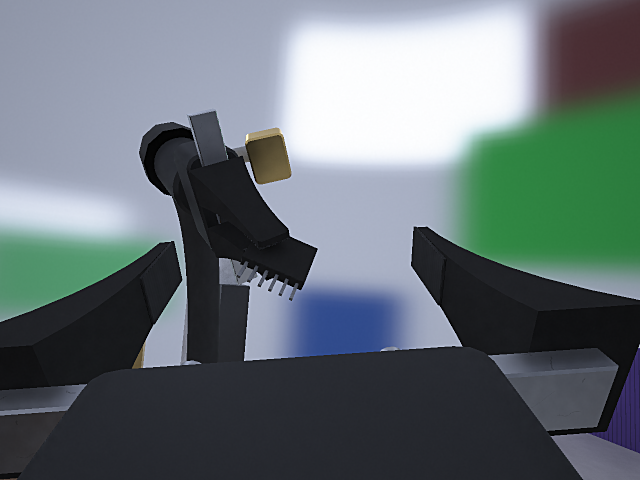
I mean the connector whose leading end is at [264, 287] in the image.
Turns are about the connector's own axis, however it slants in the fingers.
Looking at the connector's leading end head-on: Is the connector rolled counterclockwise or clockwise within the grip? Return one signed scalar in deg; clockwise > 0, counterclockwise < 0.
27
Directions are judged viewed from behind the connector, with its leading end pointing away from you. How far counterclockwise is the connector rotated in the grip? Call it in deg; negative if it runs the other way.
27
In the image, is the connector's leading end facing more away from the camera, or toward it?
toward
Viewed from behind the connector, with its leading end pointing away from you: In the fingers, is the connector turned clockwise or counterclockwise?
counterclockwise
